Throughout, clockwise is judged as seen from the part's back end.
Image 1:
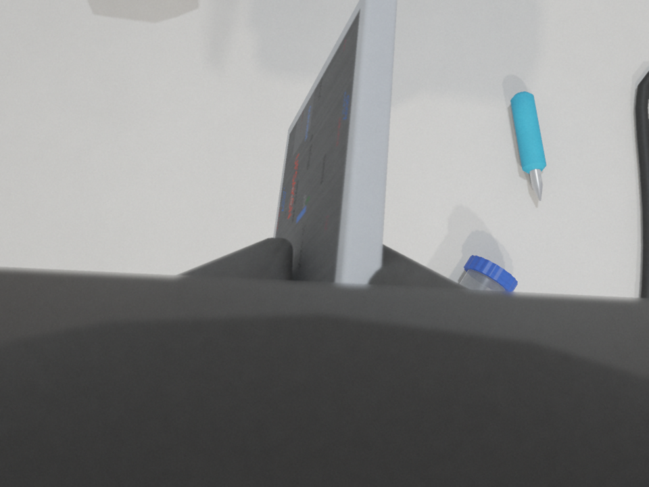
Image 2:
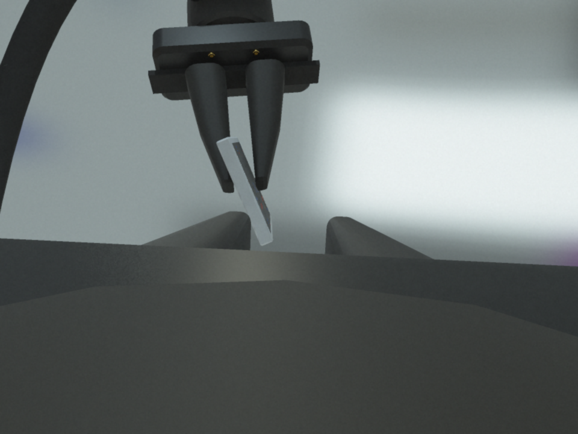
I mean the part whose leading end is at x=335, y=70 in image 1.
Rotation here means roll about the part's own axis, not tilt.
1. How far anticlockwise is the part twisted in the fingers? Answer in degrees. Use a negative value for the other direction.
-19
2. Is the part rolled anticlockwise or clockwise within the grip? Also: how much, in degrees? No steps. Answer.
19 degrees clockwise
